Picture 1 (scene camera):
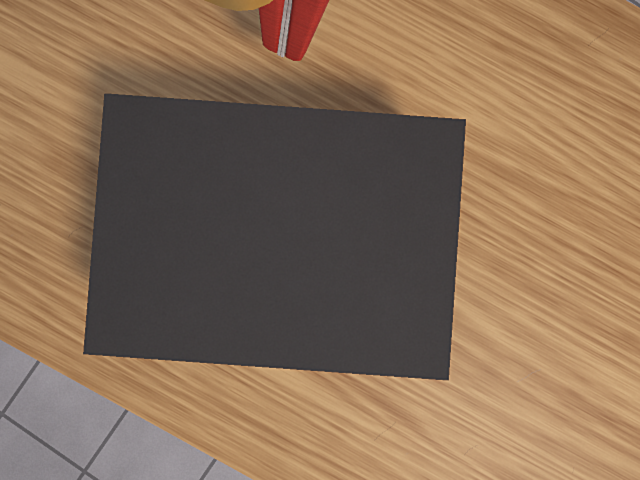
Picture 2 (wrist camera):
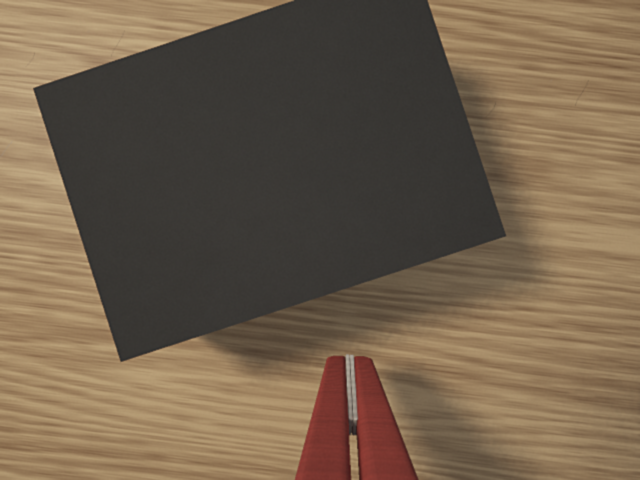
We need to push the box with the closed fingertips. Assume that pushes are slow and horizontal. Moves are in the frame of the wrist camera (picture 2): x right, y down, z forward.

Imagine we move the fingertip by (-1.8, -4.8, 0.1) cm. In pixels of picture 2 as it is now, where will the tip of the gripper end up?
(301, 237)

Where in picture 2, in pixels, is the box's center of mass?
(277, 175)

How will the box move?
It slides along with almost no turn.
